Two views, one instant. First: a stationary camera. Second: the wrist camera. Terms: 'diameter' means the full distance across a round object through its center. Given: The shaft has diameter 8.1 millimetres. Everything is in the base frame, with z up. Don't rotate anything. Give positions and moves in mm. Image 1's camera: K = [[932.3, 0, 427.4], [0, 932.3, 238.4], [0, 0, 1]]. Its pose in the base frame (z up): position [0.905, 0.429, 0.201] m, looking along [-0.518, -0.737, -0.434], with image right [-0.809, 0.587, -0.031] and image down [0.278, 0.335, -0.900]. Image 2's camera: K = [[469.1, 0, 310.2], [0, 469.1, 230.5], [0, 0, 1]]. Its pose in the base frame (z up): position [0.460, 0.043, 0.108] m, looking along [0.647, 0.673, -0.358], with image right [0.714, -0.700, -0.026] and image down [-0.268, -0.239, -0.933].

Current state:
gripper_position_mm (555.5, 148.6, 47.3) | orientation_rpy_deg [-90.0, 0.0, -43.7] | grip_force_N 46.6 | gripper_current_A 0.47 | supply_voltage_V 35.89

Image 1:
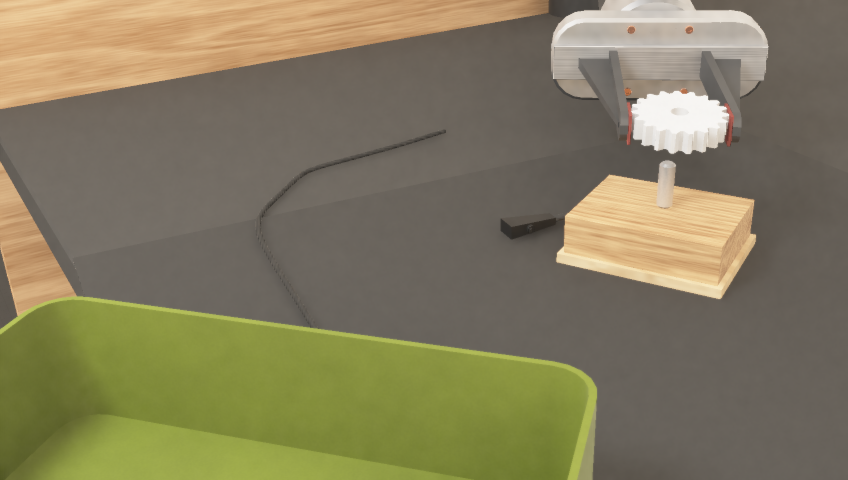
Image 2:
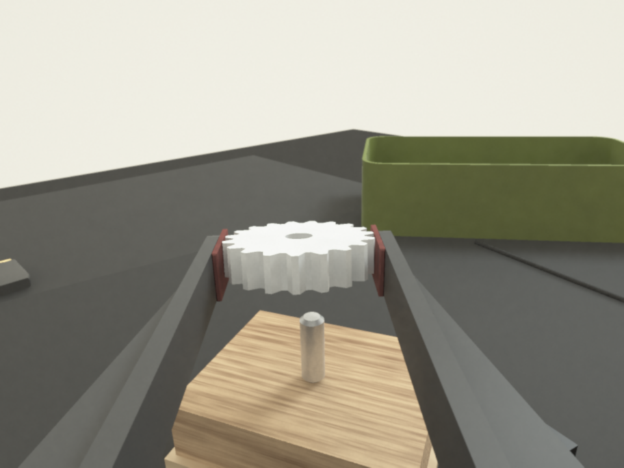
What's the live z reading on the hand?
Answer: 47.3
